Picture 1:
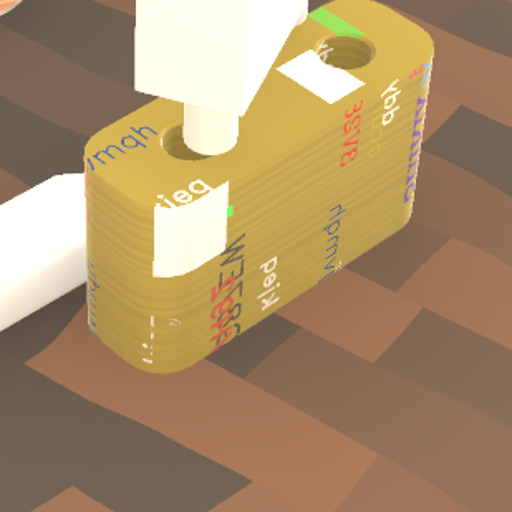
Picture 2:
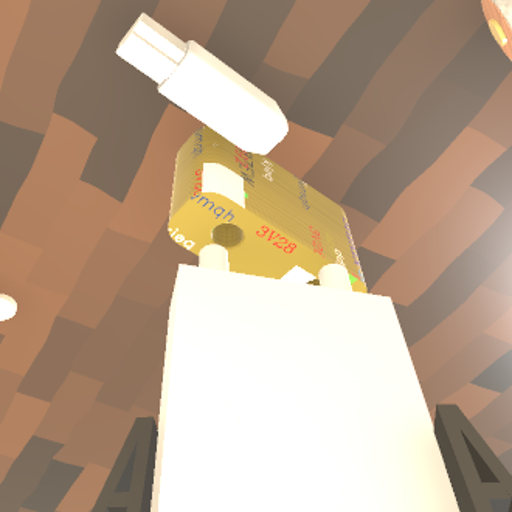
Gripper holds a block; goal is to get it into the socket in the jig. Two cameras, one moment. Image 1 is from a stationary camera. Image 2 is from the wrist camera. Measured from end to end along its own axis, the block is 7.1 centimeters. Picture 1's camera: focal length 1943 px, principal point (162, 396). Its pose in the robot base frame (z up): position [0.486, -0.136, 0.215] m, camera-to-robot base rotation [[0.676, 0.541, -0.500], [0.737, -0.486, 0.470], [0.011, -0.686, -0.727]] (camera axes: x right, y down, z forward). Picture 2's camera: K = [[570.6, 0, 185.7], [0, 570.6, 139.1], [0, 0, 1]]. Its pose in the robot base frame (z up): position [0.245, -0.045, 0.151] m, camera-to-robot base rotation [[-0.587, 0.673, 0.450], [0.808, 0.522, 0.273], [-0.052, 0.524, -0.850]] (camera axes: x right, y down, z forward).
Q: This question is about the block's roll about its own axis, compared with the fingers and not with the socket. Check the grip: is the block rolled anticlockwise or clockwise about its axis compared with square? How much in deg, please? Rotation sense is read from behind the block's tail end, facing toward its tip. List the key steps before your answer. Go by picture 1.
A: Across its tip, its midline runs from (223, 70) to (270, 82)
Square in the fingers, that would run from (222, 75) to (272, 77)
So it's rolled about 18° clockwise
=> Clockwise, 18 degrees
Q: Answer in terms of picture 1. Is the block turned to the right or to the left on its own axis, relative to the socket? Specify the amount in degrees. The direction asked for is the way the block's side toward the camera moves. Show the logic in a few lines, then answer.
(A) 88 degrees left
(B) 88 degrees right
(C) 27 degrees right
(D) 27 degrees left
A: Across its tip, its midline runs from (223, 70) to (270, 82)
Matched to the socket, that would run from (229, 65) to (264, 88)
So it's rolled about 27° to the right
=> C
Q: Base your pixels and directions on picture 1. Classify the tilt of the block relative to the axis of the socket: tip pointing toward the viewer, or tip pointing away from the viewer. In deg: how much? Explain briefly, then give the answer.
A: If it were straight, the block would be seen about 53° from end-on
It's seen about 53° from end-on
Its tail end leans 53 - 53 = 0°
=> 0 degrees
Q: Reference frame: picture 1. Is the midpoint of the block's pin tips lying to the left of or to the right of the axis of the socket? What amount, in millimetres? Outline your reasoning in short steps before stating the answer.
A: Tip at (247, 76), socket at (270, 93)
Gap along the axis ≈ 3.1 mm
Pushed straight in, it lands at (246, 92)
Its miss has a component of 23.7 px to the left
Scale that way ≈ 6.65 px/mm
Offset = 23.7 / 6.65 = 3.6 mm
=> Left, 3.6 mm
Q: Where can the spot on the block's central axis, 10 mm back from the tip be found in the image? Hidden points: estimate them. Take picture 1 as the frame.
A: (250, 21)
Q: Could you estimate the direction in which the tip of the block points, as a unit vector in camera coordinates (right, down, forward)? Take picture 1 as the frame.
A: [-0.01, 0.69, 0.73]
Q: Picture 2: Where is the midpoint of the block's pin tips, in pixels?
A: (273, 263)
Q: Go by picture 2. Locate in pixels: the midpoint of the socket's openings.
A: (273, 264)
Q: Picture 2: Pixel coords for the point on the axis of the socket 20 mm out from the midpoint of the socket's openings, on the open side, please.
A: (279, 322)
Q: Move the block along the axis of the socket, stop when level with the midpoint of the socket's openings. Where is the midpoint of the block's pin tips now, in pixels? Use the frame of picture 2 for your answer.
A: (272, 255)
